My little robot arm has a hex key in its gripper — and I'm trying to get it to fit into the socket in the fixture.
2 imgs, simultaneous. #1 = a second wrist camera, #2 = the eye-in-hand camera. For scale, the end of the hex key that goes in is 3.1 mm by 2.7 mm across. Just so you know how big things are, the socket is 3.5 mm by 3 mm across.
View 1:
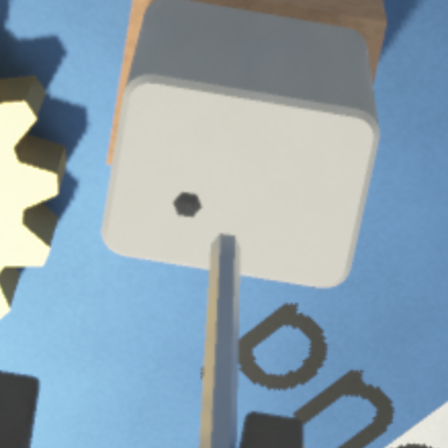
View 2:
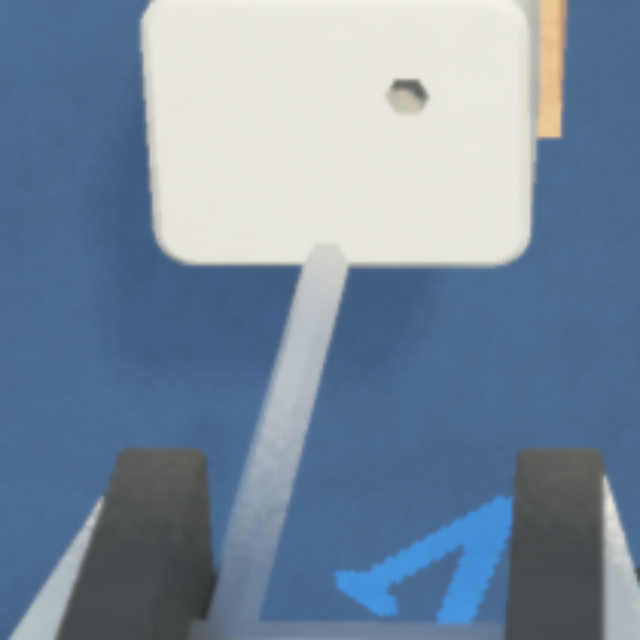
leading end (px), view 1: x=225, y=245
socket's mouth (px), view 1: x=187, y=204
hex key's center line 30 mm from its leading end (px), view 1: x=219, y=405
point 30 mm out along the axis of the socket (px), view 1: x=170, y=338
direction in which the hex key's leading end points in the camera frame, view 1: [-0.02, -0.32, 0.95]
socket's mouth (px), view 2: x=407, y=96
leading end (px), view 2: x=327, y=260
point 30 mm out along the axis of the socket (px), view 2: x=369, y=285
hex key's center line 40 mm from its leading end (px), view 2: x=232, y=609
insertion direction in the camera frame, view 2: [0.01, -0.32, 0.95]
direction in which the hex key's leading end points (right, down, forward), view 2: [0.02, -0.32, 0.95]
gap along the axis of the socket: 18 mm
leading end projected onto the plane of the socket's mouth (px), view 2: x=353, y=152
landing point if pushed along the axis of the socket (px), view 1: x=230, y=174
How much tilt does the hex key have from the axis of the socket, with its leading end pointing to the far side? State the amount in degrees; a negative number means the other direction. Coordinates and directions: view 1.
0
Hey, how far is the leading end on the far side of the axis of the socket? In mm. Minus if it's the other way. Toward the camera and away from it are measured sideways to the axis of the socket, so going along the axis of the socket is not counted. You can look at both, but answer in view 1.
-4
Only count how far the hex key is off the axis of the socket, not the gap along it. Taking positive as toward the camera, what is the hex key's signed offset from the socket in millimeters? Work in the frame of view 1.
+4 mm
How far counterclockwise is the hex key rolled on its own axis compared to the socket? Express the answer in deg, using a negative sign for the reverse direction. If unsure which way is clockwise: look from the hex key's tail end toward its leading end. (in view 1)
0
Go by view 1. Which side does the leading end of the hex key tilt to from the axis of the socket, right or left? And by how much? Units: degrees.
left, 1°
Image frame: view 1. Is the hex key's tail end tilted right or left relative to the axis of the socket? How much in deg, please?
right, 1°
